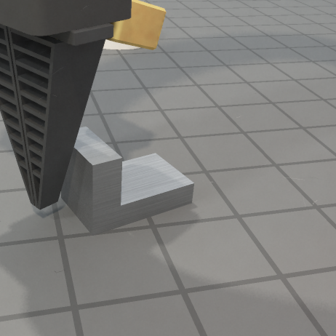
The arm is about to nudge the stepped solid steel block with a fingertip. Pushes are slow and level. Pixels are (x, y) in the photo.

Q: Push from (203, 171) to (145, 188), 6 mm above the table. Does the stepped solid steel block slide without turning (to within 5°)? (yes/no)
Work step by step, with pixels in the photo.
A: In the photo, it goes mostly left.
The center of mass is at (114, 183). Projected to the push's height, it's at (114, 196).
The push's line passes through the center of mass.
Pushing left, through the center of mass, slides it with almost no turn.
Answer: yes
